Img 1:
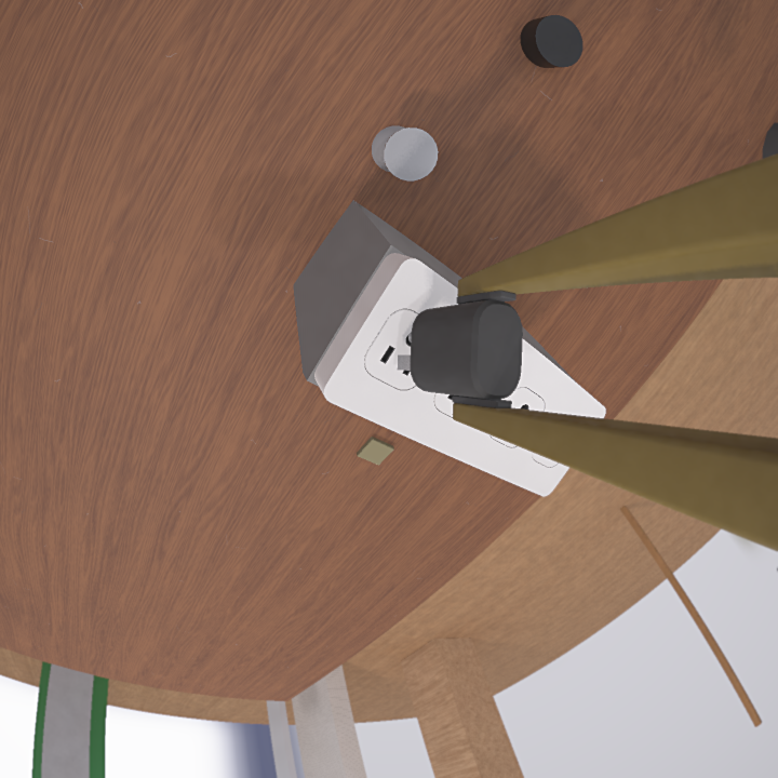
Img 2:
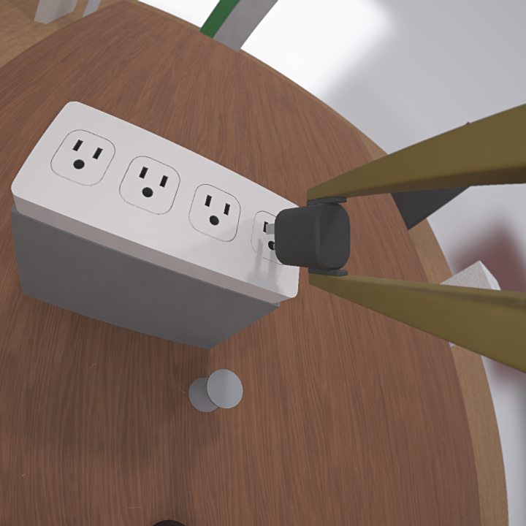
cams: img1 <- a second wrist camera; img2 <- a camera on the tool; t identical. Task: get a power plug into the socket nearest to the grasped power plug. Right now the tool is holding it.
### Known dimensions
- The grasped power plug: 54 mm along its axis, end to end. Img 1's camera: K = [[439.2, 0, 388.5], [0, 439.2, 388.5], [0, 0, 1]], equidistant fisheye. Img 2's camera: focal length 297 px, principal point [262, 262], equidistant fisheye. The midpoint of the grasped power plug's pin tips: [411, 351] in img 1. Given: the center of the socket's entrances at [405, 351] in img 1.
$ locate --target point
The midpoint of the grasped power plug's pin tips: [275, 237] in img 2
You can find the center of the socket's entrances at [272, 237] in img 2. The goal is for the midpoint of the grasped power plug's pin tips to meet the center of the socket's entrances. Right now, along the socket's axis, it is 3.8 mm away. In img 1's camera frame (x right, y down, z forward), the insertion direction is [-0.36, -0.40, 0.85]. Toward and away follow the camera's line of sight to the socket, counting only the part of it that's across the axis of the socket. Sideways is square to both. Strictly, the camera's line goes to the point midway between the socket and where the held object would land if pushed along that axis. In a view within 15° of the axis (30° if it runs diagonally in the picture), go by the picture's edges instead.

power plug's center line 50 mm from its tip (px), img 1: [493, 349]
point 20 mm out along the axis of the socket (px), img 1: [424, 367]
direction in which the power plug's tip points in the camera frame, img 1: [-0.51, -0.06, 0.86]
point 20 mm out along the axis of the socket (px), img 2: [292, 225]
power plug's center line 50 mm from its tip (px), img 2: [330, 236]
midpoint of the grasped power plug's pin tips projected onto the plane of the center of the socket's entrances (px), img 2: [271, 239]
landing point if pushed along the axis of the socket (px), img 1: [408, 348]

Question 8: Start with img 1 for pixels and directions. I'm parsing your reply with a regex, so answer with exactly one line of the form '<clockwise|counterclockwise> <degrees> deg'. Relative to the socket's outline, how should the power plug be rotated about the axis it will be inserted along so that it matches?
clockwise 23 deg

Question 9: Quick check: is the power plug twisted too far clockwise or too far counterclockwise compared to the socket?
counterclockwise

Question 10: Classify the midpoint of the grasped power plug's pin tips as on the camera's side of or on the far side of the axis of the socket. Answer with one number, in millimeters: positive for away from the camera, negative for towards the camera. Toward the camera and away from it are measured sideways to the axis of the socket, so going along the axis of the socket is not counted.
0.3

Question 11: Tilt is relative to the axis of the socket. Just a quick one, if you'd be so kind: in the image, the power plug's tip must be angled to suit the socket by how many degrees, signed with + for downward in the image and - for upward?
-21°

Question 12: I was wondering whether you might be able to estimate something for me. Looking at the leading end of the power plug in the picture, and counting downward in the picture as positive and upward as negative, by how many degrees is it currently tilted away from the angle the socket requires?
+21°
